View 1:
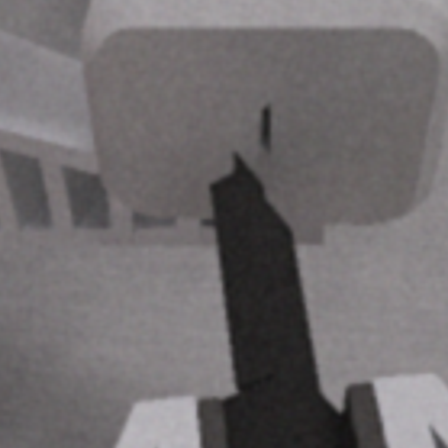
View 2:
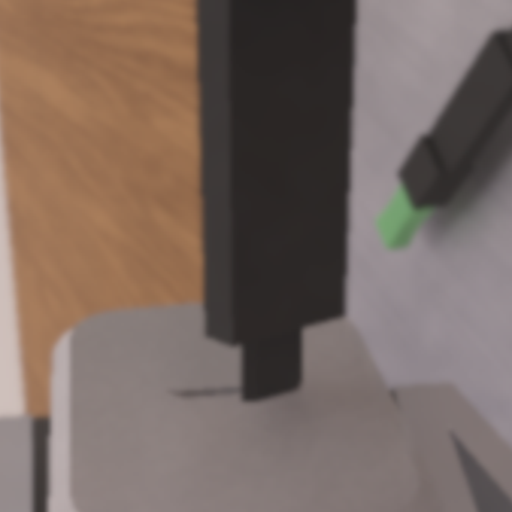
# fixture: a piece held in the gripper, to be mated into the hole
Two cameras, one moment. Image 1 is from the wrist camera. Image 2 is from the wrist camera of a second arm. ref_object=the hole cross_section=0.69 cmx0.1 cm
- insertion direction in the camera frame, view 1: [0.19, -0.85, 0.49]
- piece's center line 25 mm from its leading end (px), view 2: [277, 50]
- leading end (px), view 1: [245, 169]
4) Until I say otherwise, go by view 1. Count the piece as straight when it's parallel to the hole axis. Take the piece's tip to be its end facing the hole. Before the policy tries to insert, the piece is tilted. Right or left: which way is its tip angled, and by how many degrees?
Left, 12 degrees
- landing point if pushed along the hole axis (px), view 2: [275, 400]
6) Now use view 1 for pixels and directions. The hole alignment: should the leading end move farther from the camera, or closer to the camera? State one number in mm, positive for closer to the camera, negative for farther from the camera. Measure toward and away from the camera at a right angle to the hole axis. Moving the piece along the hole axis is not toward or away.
5.1
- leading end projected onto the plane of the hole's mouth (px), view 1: [246, 165]
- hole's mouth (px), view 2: [209, 392]
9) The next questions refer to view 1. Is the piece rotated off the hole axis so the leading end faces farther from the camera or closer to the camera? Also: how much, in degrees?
farther, 1°
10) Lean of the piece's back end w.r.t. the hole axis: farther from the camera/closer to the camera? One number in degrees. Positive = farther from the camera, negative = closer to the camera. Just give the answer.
-1
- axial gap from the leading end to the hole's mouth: 0.5 mm
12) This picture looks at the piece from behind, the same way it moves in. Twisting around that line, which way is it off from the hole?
Counterclockwise.
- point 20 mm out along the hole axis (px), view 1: [243, 283]
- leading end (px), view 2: [275, 394]
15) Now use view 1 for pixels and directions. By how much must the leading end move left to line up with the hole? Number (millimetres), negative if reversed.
-1.4
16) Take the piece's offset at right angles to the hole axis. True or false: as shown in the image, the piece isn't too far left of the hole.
False
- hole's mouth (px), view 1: [265, 128]
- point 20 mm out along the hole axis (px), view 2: [209, 147]
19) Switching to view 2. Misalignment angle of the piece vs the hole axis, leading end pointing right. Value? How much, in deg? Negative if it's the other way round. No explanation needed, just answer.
2
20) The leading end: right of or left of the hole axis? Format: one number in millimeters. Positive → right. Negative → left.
5.1
